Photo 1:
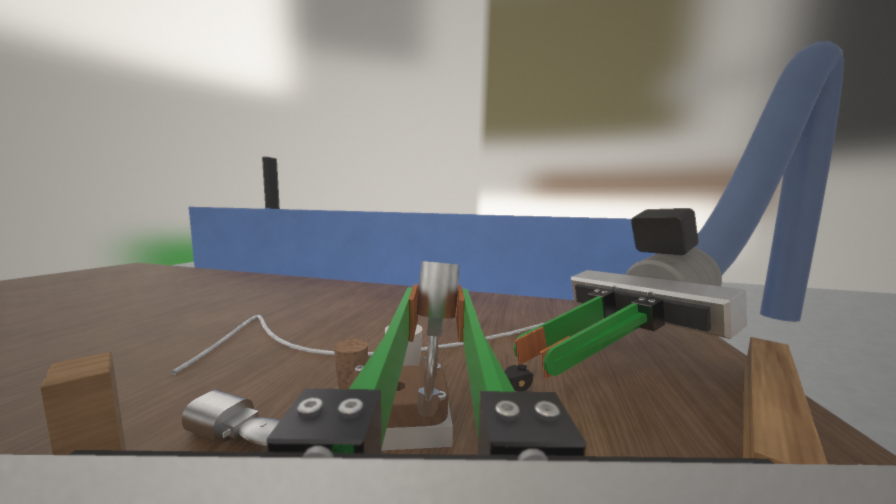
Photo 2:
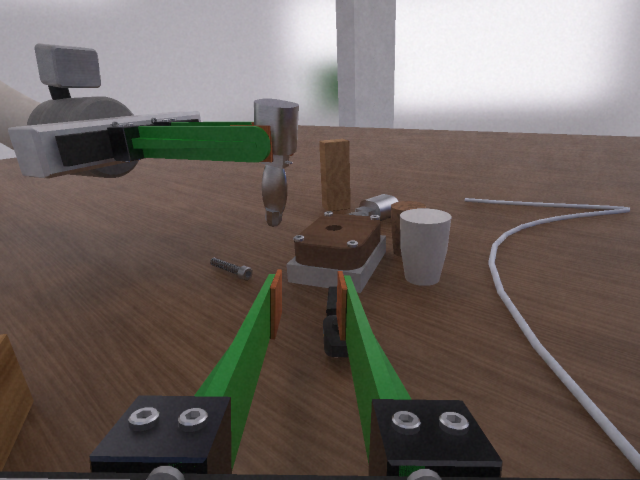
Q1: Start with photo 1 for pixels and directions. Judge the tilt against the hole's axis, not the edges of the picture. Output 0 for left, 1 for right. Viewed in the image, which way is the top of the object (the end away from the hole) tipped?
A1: 1
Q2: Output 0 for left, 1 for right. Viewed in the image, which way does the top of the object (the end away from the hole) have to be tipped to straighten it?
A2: 0
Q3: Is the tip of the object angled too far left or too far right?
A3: Too far left
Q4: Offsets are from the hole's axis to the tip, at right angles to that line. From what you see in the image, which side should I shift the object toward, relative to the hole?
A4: The left
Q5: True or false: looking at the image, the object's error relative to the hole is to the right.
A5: True
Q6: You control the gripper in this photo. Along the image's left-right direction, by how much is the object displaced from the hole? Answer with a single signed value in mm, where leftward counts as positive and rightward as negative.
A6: -17.9 mm
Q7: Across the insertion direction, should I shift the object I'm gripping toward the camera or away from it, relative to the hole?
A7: I should shift it away from the camera.
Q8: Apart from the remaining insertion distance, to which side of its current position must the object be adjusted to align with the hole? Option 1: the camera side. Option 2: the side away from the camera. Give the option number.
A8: 2
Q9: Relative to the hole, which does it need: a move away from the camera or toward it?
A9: away
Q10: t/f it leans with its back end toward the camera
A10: false
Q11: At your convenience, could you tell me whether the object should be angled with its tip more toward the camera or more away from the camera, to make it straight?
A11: Away
